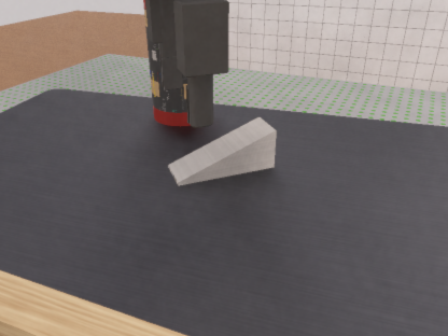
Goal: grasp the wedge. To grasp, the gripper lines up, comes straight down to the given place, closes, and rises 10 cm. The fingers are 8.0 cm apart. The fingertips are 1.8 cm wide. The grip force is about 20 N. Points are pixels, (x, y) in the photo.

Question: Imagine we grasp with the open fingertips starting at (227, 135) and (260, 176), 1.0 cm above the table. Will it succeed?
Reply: Yes
